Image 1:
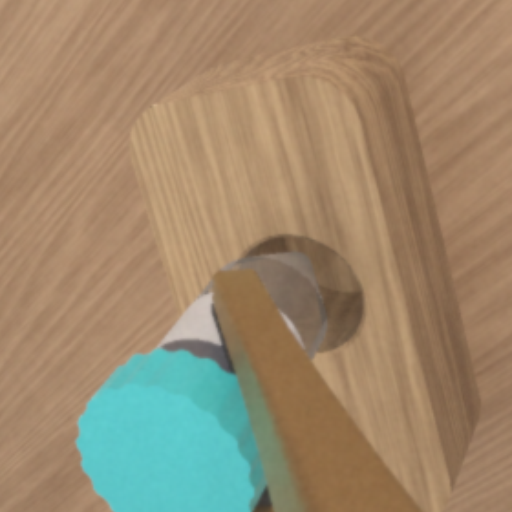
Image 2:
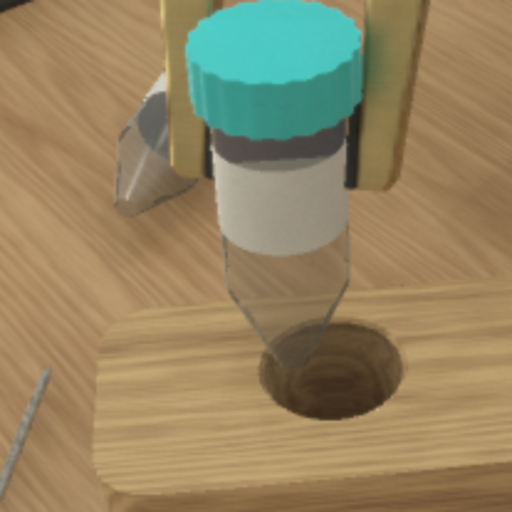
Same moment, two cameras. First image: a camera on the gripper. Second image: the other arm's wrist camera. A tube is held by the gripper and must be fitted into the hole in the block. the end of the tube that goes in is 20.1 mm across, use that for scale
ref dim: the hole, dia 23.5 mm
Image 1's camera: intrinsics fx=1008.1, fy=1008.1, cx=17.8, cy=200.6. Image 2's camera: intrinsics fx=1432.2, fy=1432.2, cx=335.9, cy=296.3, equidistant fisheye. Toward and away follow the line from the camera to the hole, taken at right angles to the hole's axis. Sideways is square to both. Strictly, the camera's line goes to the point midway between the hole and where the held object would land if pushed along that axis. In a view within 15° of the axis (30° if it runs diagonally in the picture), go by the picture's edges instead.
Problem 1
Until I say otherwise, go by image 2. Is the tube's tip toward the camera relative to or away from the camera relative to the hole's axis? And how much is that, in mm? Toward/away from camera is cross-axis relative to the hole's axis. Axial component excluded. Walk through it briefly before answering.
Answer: Image 2: tip at (293, 360), hole at (333, 366)
Image 1: tip at (297, 264), hole at (296, 297)
Let g be the gap along the axis, d the offset away from image 2's camera, and s the offset to the right in image 2
s ≈ -6.6 mm
In image 2 it looks 1.5 mm out along the axis: 0.72 g + 0.7 d + 0.01 s = 1.5
In image 1 it looks -5.0 mm out along the axis: 0.54 g - 0.6 d + 0.59 s = -5.0
Solving: g = 0.2 mm, d = 2.0 mm
Answer: away, 2.0 mm
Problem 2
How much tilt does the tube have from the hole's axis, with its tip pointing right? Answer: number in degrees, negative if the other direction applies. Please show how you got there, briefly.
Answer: Tip at (293, 360)
50 mm back along its center line: (277, 106)
If it were straight, that would be at (267, 113)
The difference has a component of 10.1 px right
At about 6.84 px/mm, that's 10.1 / 6.84 = 1.5 mm
Its back end leans asin(1.5 / 50) = 2° that way, so its tip points left
Answer: -2
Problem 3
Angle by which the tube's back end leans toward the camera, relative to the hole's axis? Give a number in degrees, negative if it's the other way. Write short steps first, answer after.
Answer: If it were straight, the tube would be seen about 46° from end-on
It's seen about 48° from end-on
Its back end leans 48 - 46 = 2° away from the camera, so its tip points toward the camera
Answer: -2
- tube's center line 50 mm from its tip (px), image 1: (193, 418)
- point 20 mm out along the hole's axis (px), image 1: (256, 350)
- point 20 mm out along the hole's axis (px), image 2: (325, 275)
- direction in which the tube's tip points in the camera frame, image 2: [0.03, 0.77, 0.64]
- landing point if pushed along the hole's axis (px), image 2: (293, 361)
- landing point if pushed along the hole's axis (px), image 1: (298, 263)
